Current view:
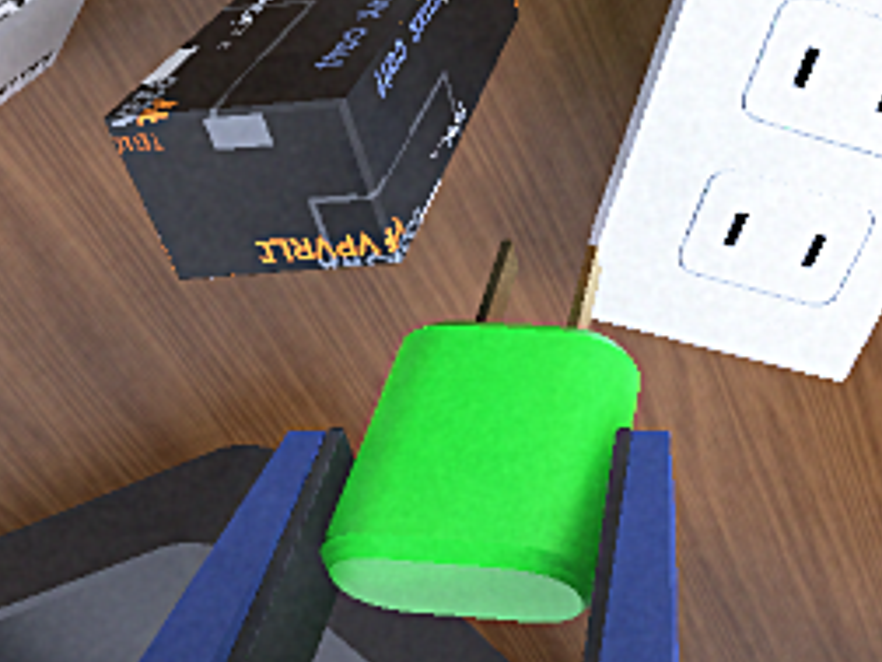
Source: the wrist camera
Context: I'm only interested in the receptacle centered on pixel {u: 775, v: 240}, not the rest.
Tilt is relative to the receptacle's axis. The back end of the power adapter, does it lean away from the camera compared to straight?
Yes
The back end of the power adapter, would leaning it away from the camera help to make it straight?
No
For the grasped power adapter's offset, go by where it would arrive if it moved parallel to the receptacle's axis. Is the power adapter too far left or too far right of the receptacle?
left
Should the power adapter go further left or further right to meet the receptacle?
right
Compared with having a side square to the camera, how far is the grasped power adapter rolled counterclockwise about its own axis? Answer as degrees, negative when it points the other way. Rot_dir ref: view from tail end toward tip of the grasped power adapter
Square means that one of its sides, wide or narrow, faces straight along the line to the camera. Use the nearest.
18
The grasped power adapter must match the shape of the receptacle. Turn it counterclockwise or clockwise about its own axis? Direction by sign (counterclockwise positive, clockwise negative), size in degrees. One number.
-20
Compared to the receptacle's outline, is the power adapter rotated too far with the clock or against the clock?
against
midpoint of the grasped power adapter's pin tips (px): x=553, y=254
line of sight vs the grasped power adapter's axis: 56 degrees
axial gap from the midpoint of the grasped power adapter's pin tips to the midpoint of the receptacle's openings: 3.5 mm
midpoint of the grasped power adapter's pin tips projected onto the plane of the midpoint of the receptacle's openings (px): x=557, y=238
